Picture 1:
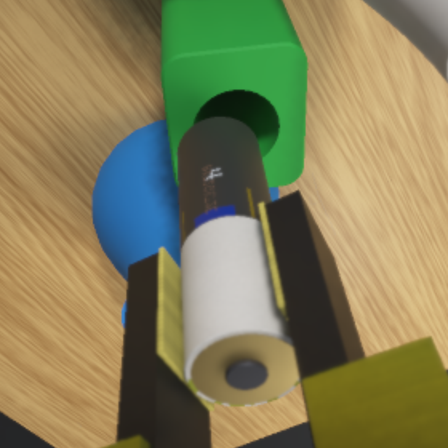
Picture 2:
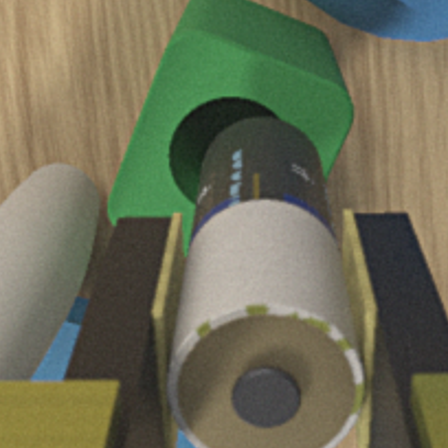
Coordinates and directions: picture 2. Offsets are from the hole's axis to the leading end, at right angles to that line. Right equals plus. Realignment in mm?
-5.5 mm

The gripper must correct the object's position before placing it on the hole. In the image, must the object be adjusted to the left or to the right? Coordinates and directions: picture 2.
To the left

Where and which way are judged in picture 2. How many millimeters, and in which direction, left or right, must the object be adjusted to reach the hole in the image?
5.5 mm, left
